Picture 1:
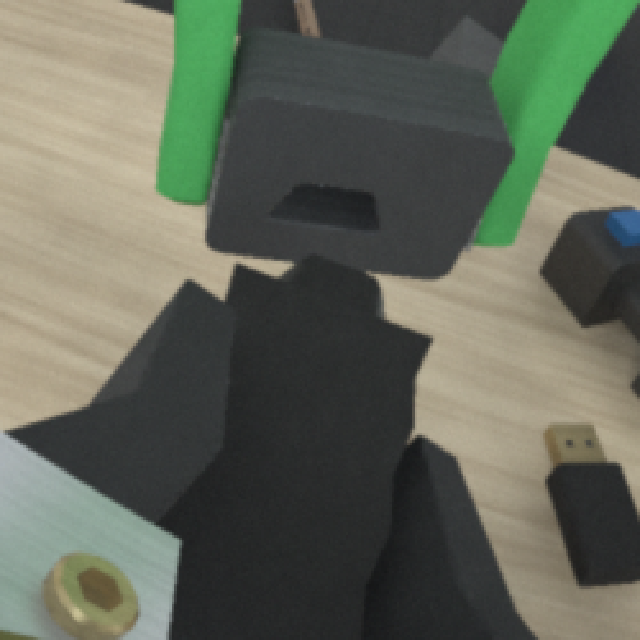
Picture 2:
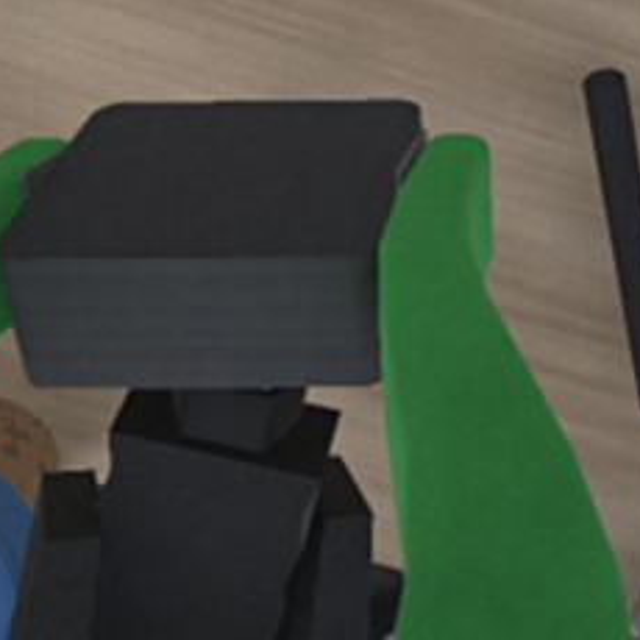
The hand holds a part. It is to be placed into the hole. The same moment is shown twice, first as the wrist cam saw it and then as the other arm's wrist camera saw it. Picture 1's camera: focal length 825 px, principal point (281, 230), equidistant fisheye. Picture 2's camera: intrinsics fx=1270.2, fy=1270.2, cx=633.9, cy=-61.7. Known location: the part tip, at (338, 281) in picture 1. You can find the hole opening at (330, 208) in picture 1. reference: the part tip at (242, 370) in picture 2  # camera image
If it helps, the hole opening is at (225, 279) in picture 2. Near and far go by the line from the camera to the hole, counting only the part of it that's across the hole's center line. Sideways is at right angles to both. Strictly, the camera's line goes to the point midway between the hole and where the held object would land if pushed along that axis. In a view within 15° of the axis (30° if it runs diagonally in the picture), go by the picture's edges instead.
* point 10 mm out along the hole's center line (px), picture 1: (336, 262)
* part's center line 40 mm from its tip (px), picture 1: (242, 561)
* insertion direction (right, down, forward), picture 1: [-0.03, -0.72, 0.69]
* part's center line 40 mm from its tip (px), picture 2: (187, 597)
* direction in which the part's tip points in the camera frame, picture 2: [0.30, -0.87, -0.39]
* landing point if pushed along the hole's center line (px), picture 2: (225, 279)
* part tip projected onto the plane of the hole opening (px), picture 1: (330, 208)

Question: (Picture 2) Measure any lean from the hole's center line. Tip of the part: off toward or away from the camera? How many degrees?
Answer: Toward, 8°

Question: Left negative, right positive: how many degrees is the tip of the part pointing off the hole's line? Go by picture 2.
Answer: 17°

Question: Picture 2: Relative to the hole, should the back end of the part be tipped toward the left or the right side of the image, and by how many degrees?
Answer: Toward the right side, 17 degrees

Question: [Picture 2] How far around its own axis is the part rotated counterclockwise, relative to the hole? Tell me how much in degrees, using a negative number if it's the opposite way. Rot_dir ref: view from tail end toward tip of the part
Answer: 0

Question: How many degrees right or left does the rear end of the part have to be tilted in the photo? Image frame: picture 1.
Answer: 17° right.

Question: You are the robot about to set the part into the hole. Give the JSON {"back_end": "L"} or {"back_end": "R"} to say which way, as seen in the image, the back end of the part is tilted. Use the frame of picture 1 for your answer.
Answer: {"back_end": "L"}
